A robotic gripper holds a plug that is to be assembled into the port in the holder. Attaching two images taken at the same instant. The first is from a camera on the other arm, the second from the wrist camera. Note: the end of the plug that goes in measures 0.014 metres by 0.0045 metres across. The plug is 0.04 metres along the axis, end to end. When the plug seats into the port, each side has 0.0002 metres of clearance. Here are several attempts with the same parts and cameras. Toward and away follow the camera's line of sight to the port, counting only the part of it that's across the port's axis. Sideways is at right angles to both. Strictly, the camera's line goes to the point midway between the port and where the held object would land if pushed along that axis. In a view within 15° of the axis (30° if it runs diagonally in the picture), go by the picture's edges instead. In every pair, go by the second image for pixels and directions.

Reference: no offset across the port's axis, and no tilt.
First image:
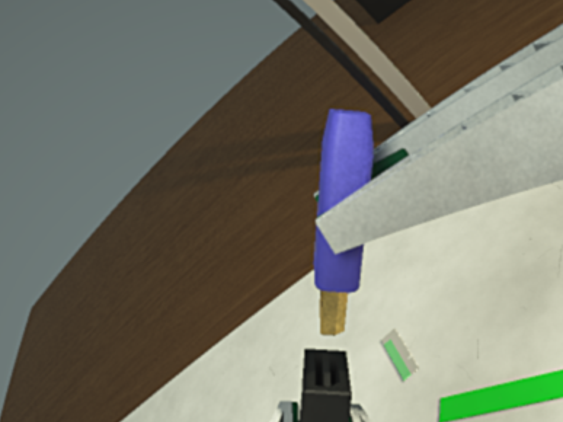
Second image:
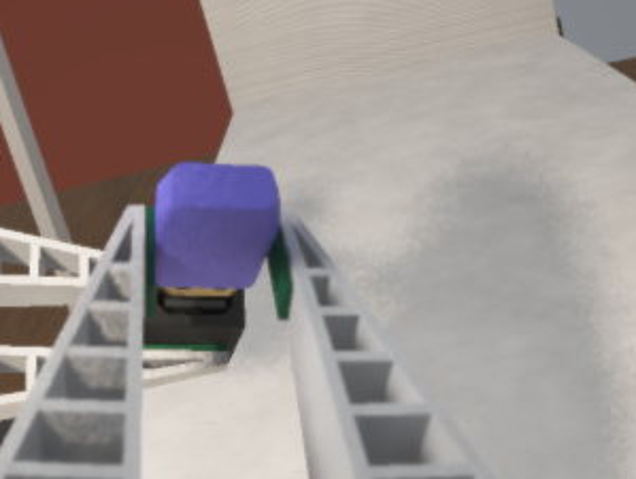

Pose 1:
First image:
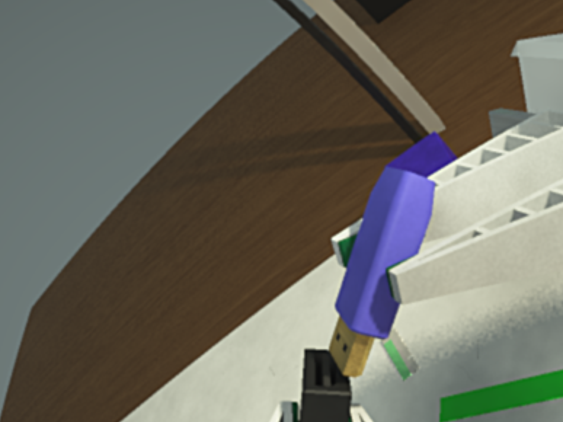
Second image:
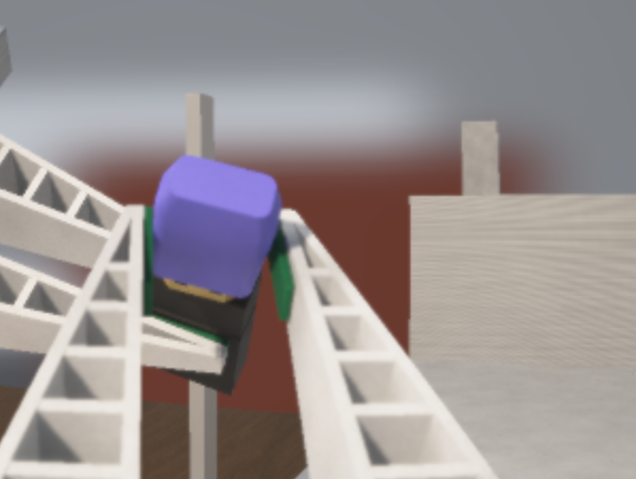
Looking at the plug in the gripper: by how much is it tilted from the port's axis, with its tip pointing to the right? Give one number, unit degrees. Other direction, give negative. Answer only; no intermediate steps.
-3.2
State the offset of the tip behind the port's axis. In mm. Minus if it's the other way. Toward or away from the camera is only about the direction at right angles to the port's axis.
-3.6

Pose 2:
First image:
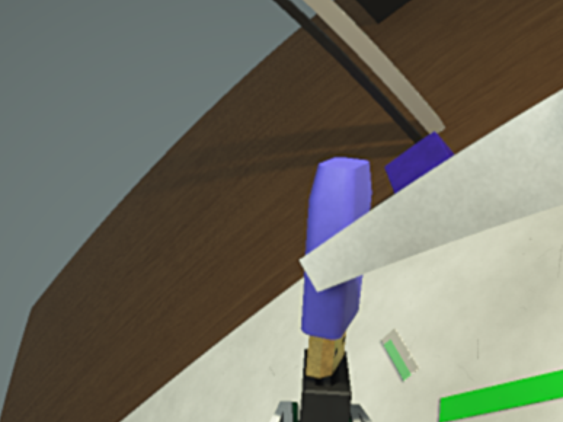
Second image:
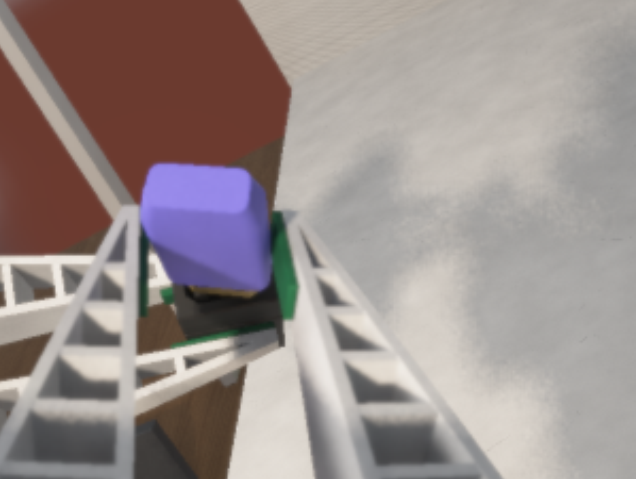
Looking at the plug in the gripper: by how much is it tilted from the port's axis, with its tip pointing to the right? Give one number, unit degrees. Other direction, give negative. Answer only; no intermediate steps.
0.0
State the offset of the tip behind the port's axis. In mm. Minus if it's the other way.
0.0

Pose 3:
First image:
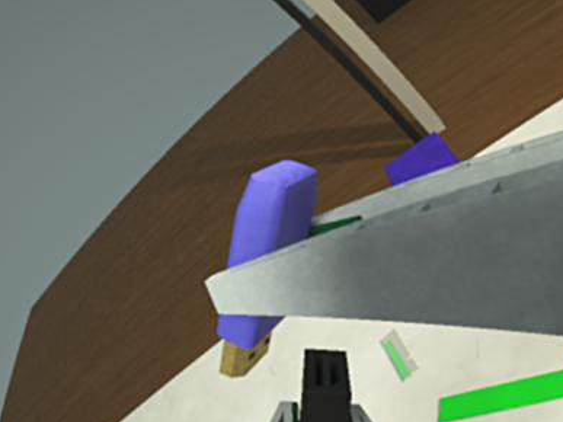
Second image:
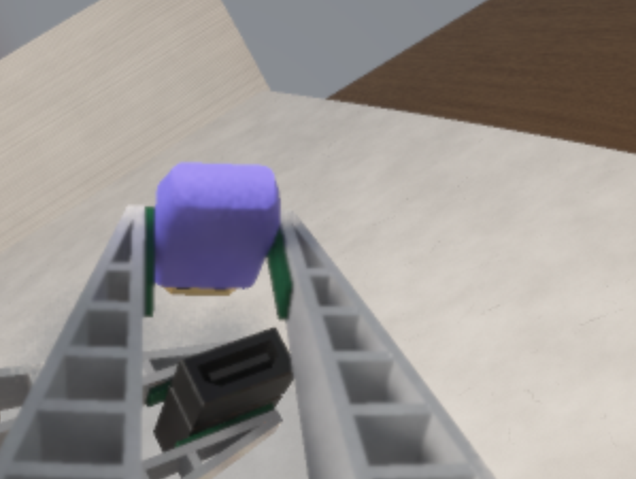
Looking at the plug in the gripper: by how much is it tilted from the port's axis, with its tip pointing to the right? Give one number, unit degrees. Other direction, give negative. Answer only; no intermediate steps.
+0.9
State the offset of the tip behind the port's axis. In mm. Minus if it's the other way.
+11.1
